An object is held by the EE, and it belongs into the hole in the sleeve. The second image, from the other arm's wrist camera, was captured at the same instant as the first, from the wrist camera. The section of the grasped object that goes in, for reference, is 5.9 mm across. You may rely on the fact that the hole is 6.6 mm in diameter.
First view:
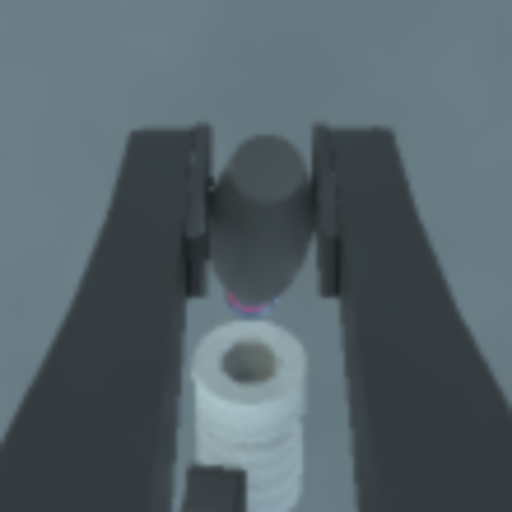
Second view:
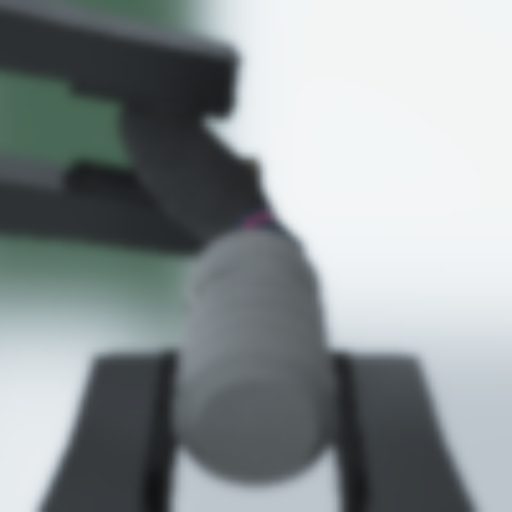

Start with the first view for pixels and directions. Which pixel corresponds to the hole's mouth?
(249, 360)
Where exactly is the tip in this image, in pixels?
(251, 294)
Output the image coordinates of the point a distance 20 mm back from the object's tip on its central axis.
(259, 231)
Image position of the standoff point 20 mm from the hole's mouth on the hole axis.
(249, 228)
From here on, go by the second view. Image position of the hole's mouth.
(255, 293)
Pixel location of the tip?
(284, 260)
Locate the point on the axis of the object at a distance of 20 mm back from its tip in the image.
(196, 175)
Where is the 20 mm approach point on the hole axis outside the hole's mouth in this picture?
(255, 210)
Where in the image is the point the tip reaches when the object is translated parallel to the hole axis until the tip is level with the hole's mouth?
(285, 295)
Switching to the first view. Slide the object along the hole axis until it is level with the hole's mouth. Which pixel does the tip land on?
(251, 342)
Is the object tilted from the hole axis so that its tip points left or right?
left
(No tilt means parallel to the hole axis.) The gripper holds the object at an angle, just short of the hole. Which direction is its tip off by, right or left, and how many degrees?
Left, 2.2 degrees
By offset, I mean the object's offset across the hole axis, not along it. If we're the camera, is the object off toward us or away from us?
away from us
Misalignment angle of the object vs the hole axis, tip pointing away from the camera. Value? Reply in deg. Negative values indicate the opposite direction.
28.3
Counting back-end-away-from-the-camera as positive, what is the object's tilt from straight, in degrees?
-28.3 degrees
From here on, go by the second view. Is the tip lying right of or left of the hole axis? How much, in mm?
3 mm right
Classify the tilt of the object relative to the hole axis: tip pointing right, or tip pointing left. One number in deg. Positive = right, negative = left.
27.4
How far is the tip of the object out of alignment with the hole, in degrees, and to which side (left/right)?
27.4 degrees, right
